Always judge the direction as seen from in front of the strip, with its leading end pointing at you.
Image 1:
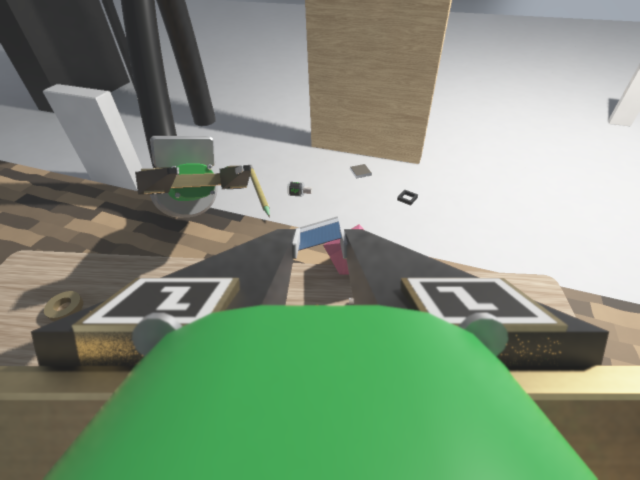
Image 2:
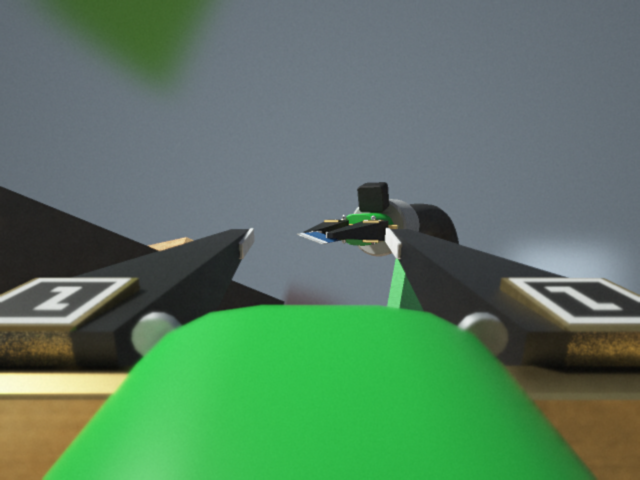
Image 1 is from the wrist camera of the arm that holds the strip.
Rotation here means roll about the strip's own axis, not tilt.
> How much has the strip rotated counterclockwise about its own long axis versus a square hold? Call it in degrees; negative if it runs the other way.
-17
